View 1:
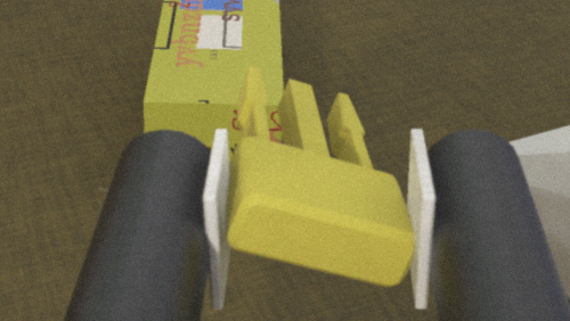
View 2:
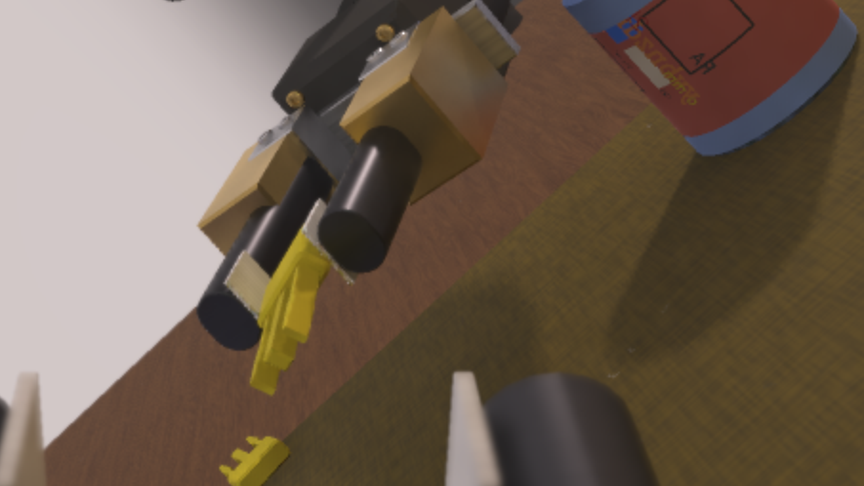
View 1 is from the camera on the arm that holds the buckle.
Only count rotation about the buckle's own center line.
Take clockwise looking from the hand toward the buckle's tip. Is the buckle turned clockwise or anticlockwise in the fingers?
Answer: Clockwise
